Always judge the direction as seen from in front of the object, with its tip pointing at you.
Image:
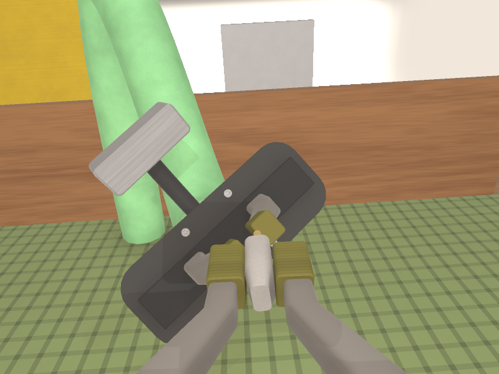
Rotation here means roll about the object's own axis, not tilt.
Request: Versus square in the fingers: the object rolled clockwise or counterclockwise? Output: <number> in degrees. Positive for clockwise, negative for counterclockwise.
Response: 5
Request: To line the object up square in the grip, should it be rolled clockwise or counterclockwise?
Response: counterclockwise
